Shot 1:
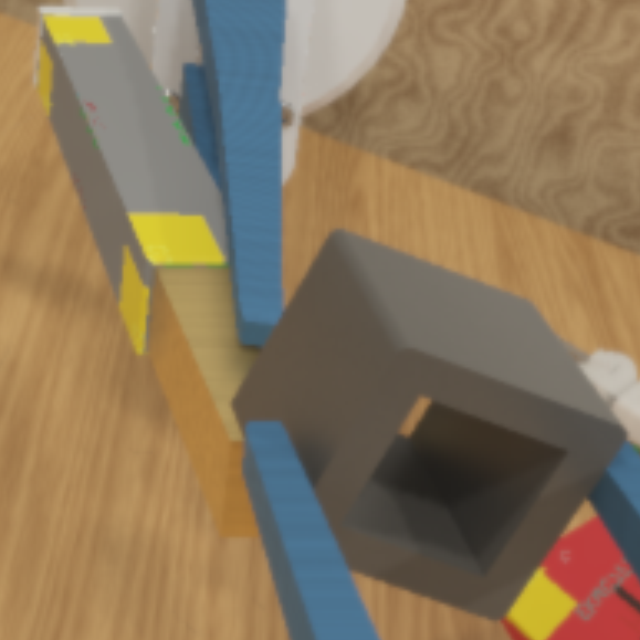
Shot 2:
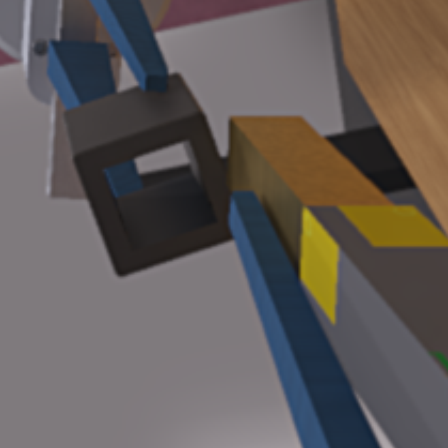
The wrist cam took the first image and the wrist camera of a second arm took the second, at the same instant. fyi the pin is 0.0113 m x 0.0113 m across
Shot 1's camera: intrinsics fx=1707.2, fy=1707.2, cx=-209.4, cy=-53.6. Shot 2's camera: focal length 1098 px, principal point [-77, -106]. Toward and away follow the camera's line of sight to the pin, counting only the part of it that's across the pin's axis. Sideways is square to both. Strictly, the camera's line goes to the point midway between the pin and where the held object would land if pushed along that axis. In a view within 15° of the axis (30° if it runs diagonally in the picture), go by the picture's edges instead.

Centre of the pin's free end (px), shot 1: [281, 489]
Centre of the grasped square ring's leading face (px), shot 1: [379, 355]
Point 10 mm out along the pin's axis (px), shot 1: [309, 552]
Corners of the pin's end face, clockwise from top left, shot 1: [230, 440], [343, 442], [330, 538], [220, 536]
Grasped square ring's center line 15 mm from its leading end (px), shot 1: [431, 449]
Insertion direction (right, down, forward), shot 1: [0.00, -0.30, 0.95]
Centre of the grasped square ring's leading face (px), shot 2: [160, 196]
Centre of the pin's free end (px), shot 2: [263, 150]
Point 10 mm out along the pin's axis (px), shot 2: [245, 128]
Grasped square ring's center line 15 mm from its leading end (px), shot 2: [145, 160]
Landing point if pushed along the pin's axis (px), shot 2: [161, 197]
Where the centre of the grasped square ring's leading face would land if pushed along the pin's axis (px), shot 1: [377, 351]
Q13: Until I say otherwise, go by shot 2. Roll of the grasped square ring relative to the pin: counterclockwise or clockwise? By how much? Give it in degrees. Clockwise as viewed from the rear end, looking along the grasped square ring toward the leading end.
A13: 21° clockwise
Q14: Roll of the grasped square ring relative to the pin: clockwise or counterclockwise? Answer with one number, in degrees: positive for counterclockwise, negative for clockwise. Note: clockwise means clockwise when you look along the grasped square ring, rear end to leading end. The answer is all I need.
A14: -21
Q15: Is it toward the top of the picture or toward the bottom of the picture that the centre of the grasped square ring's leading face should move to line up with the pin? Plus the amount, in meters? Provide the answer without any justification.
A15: 0.008 m up
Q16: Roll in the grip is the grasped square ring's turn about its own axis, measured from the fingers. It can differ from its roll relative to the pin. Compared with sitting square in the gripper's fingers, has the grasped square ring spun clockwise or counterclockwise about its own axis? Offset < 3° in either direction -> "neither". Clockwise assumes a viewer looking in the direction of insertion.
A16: Clockwise
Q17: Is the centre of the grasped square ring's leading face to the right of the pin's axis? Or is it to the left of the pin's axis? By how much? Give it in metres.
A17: 0.016 m left
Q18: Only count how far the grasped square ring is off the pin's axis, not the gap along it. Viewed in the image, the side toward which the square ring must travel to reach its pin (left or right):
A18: Right
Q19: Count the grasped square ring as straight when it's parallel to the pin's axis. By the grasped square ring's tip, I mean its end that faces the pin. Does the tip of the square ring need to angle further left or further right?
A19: Further right
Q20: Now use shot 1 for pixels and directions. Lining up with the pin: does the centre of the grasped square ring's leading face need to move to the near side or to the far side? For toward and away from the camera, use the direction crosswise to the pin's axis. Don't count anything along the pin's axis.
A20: Far side
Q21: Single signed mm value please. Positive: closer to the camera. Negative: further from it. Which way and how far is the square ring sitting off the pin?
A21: 10
